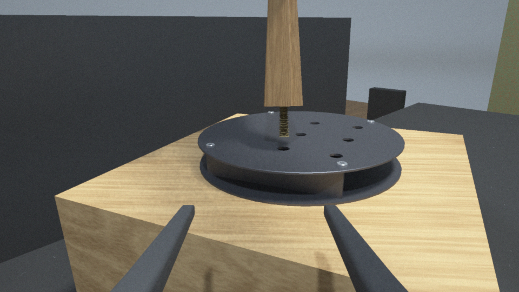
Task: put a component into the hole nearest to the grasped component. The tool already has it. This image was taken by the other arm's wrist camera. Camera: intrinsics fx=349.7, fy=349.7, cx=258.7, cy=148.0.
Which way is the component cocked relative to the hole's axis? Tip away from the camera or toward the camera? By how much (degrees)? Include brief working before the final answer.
If it were straight, the component would be seen about 73° from end-on
It's seen about 85° from end-on
Its rear end leans 85 - 73 = 12° away from the camera, so its tip points toward the camera
Answer: toward, 12°

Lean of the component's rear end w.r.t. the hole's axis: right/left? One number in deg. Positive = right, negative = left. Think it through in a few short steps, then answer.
Tip at x=283, y=136
50 mm back along its center line: x=283, y=67
If it were straight, that would be at x=284, y=67
The difference has a component of 0.9 px left
At about 1.41 px/mm, that's 0.9 / 1.41 = 0.6 mm
Its rear end leans asin(0.6 / 50) = 1° that way, so its tip points right
Answer: -1
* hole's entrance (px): x=283, y=148
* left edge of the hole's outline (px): x=277, y=148
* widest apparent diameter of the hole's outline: 12 px
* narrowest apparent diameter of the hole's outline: 4 px
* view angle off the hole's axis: 71°
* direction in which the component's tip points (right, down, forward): [0.02, 0.99, 0.12]
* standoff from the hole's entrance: 10.8 mm
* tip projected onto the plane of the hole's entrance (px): x=283, y=150
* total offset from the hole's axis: 3.9 mm
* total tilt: 12°
